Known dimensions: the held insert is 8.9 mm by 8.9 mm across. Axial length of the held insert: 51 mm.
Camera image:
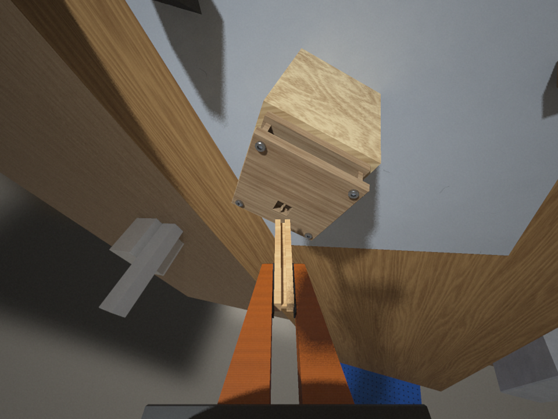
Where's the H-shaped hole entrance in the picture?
(282, 208)

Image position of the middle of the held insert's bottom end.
(282, 224)

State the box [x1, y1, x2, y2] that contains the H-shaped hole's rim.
[273, 201, 292, 214]

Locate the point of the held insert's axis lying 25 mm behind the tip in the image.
(283, 258)

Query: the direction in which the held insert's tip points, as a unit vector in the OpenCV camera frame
[0.00, -0.70, 0.71]

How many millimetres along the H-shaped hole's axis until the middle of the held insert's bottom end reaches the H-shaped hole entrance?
13 mm

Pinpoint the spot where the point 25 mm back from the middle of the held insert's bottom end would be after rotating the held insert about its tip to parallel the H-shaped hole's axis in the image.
(270, 259)

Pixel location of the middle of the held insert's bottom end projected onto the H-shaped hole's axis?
(277, 223)

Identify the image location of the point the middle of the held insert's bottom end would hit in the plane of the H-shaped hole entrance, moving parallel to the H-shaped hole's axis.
(287, 209)

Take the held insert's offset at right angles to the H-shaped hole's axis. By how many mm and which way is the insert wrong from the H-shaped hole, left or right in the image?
3 mm right

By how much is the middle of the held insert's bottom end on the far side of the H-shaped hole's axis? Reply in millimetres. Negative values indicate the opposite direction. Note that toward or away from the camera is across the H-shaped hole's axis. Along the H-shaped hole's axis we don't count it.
-1

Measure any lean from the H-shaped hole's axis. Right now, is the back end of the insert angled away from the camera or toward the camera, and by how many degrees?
Toward the camera, 9 degrees

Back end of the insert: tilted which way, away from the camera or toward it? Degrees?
Toward the camera, 9°

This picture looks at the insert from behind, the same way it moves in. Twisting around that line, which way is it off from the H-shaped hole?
Counterclockwise.

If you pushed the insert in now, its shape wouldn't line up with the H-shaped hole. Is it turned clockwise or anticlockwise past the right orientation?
It's turned anticlockwise past it.

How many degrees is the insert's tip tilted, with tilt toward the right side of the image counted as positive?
-15°

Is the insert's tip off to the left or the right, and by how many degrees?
The left, 15°

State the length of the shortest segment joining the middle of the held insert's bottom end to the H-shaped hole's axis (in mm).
4
